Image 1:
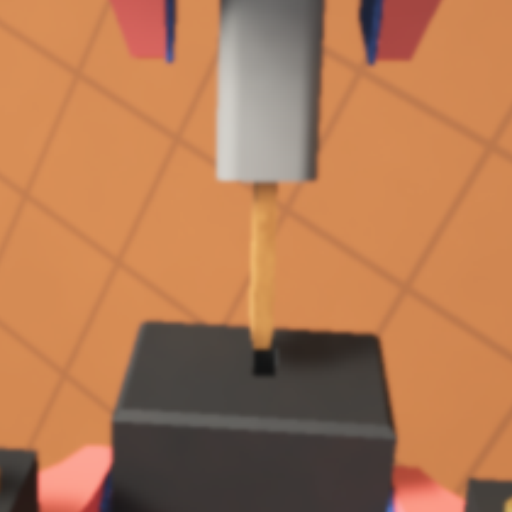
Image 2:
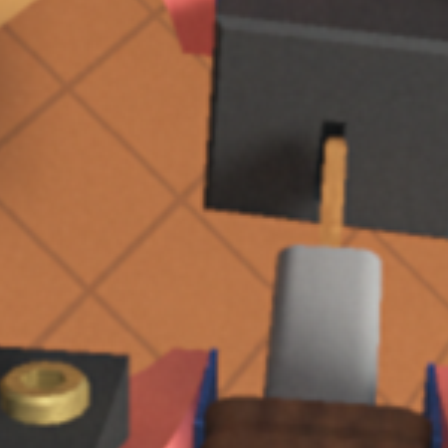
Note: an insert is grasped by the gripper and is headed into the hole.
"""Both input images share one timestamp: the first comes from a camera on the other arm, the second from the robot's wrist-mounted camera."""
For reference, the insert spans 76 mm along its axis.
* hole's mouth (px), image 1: [265, 356]
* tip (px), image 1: [260, 340]
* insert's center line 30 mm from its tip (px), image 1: [268, 63]
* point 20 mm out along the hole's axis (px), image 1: [276, 187]
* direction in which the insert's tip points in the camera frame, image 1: [-0.01, 0.95, 0.31]
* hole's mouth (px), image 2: [328, 162]
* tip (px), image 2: [334, 164]
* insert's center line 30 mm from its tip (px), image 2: [320, 383]
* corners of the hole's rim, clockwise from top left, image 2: [322, 120], [346, 122], [334, 202], [312, 199]
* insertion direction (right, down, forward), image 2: [0.11, -0.65, 0.76]
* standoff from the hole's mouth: 2.6 mm
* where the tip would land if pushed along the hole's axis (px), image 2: [336, 151]
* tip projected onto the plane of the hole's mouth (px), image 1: [258, 361]
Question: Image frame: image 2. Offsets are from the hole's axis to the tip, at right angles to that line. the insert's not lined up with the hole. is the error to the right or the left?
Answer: to the right
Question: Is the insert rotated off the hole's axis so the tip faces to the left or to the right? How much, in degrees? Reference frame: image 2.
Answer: left, 1.6°
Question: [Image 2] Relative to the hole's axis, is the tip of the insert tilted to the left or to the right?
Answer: left
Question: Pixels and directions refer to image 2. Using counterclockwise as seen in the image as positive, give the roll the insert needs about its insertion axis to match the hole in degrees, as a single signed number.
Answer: -3.4
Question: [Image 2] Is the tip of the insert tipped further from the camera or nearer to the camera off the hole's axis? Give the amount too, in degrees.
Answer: nearer, 11.5°
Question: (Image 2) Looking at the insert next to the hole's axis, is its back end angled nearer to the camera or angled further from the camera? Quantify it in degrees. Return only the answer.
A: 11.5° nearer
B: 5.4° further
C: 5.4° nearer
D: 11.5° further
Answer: D
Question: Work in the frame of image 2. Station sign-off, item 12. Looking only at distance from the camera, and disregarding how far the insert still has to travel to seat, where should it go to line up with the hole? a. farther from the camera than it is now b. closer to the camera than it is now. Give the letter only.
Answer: a
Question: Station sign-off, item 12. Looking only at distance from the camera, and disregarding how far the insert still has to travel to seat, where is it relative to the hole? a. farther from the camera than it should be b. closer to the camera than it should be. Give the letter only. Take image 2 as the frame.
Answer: b
